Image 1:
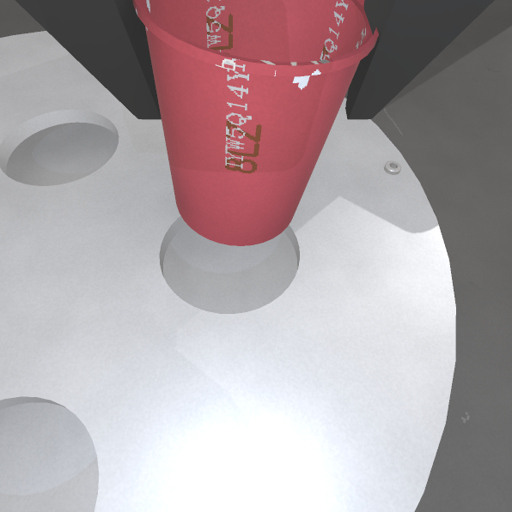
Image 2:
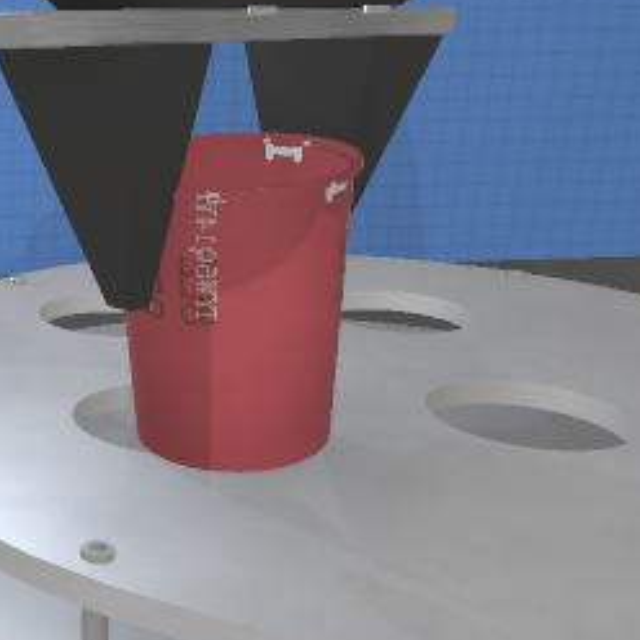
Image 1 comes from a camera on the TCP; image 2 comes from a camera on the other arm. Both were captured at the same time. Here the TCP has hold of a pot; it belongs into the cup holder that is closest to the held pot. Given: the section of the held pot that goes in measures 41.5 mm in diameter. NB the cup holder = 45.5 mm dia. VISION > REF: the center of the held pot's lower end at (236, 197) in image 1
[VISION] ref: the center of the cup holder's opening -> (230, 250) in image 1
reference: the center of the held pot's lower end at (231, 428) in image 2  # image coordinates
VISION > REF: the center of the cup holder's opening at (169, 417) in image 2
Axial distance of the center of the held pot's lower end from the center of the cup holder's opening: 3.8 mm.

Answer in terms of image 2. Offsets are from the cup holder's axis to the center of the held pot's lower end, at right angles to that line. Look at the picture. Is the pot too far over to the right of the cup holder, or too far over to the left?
right
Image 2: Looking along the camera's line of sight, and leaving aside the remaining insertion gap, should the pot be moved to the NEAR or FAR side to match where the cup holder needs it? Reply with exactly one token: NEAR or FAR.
FAR
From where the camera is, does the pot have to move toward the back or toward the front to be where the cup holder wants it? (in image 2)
back
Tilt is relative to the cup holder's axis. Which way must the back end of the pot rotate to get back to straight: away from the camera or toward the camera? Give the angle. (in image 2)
Away from the camera, 3.8°
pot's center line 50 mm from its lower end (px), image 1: (254, 50)
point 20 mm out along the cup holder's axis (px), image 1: (228, 209)
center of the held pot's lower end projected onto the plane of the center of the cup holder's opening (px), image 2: (230, 444)
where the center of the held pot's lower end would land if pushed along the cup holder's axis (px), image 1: (236, 204)
